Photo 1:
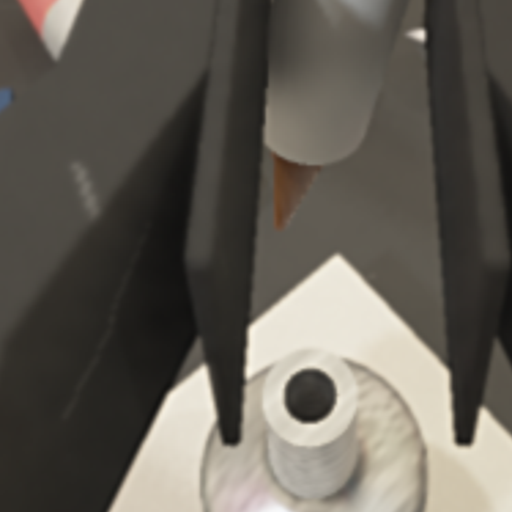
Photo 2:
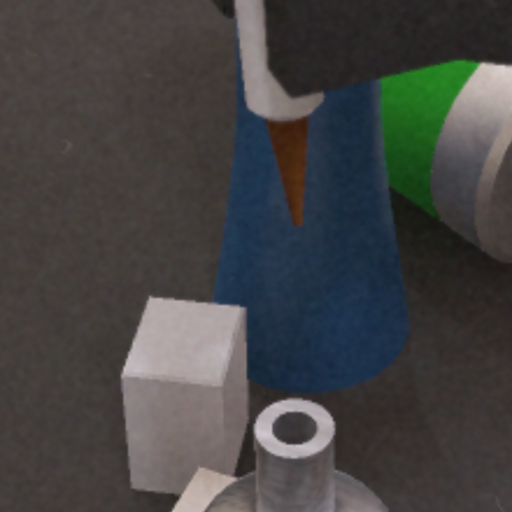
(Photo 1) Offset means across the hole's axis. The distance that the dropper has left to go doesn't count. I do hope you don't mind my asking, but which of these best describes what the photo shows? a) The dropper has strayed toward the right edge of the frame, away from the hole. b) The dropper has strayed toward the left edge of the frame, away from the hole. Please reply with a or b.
b
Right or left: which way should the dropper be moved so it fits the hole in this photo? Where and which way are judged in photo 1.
right
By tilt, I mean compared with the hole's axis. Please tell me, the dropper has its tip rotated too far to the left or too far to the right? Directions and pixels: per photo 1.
Too far to the left.
